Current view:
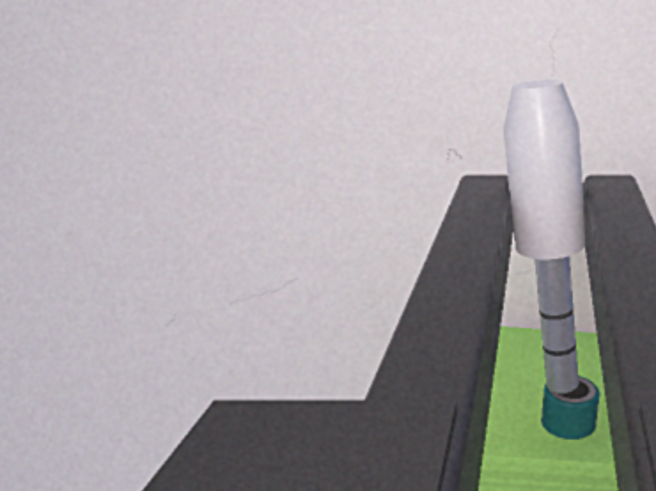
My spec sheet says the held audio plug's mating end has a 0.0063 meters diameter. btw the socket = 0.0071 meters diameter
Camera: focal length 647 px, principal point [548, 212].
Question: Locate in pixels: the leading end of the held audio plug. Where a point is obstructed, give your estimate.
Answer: [562, 387]

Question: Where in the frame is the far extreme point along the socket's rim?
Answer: [572, 379]

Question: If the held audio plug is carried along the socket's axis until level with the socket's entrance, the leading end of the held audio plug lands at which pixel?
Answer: [562, 394]

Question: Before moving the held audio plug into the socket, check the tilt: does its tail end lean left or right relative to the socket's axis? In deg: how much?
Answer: left, 9 deg

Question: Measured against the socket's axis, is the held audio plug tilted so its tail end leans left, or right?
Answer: left

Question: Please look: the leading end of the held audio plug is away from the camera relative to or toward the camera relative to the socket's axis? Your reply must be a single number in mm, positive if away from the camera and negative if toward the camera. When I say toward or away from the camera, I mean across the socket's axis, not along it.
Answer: -2.2

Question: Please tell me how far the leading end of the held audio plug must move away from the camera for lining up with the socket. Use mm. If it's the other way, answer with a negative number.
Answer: 2.2

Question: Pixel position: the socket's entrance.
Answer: [572, 388]

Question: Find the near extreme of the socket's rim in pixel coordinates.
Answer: [571, 398]

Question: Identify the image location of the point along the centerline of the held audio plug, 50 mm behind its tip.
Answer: [541, 134]

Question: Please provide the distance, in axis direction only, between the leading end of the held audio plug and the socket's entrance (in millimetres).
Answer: 1.5 mm

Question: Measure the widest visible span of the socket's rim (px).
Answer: 36 px

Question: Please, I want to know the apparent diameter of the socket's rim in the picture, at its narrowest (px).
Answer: 20 px

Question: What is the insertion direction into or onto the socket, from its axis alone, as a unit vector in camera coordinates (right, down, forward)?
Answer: [-0.08, 0.95, 0.30]

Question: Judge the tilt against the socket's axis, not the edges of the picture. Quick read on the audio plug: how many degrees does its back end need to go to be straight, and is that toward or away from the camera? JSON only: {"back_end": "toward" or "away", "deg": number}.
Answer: {"back_end": "away", "deg": 3}

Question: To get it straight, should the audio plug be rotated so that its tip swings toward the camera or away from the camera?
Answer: Toward the camera
